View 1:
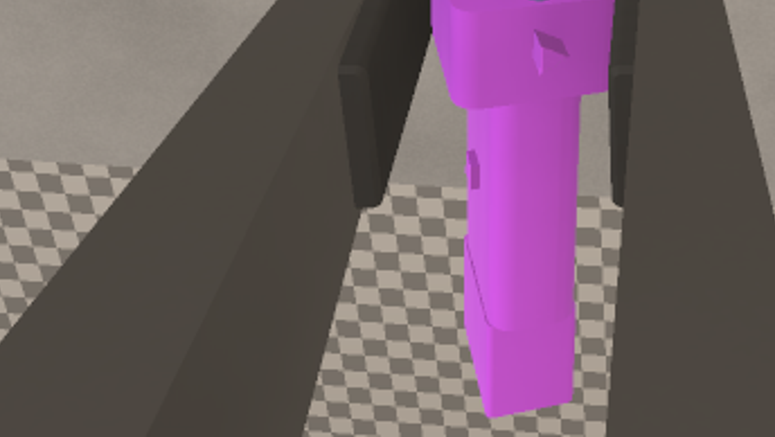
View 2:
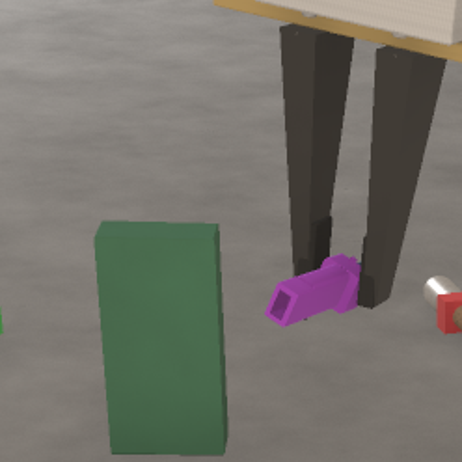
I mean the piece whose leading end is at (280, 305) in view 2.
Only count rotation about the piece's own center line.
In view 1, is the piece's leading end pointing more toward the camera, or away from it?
Away
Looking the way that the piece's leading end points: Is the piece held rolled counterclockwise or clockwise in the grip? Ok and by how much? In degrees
Counterclockwise, 18 degrees
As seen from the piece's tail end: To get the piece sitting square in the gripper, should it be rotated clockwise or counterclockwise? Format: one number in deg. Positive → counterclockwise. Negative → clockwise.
-18
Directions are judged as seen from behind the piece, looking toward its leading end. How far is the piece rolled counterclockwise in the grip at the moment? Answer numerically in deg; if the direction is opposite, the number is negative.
18
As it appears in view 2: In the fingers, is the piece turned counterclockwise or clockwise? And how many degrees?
Clockwise, 18 degrees
